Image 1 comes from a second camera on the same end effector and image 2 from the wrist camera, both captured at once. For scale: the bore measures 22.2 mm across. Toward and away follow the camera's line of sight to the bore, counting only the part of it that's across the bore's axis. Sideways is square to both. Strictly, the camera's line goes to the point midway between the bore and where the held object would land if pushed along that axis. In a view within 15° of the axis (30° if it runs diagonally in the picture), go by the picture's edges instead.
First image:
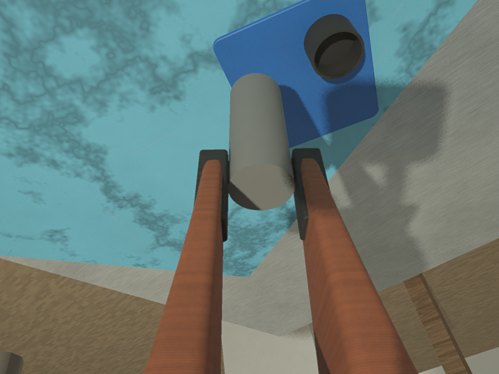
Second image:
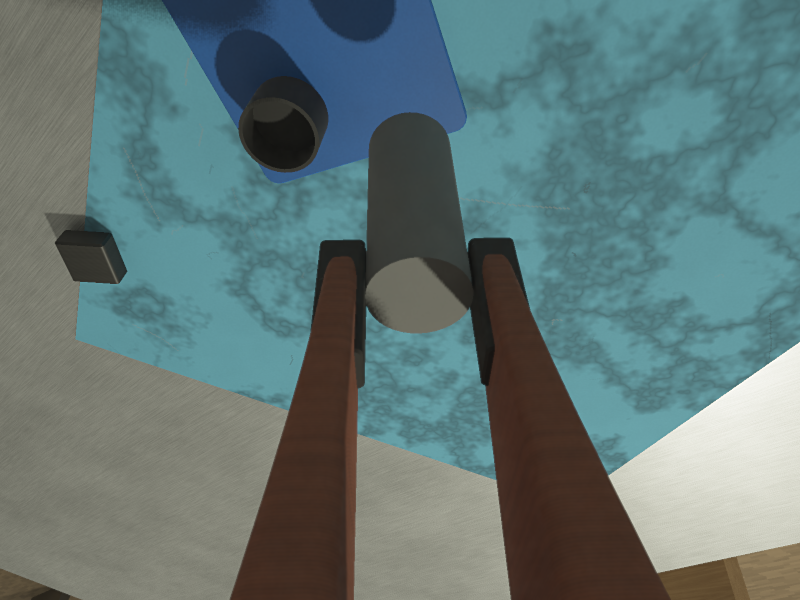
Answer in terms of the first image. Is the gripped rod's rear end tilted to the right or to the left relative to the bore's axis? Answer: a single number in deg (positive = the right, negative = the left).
-5
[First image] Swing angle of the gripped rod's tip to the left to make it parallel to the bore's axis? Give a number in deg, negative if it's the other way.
5
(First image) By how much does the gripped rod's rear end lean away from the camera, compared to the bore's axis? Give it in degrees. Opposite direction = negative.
-5
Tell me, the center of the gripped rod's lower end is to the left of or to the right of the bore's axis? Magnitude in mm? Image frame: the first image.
Left, 39.9 mm
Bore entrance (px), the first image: (338, 55)
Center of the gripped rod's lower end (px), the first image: (255, 96)
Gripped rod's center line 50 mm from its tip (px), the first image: (260, 176)
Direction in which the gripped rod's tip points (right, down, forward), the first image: [-0.02, -0.72, 0.70]
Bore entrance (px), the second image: (278, 136)
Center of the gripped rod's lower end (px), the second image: (409, 150)
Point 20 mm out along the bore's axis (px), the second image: (261, 171)
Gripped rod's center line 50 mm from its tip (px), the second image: (417, 278)
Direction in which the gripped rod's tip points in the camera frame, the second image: [-0.02, -0.72, 0.70]
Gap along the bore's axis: 16.7 mm
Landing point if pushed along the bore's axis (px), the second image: (414, 121)
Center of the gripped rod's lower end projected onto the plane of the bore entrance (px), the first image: (249, 75)
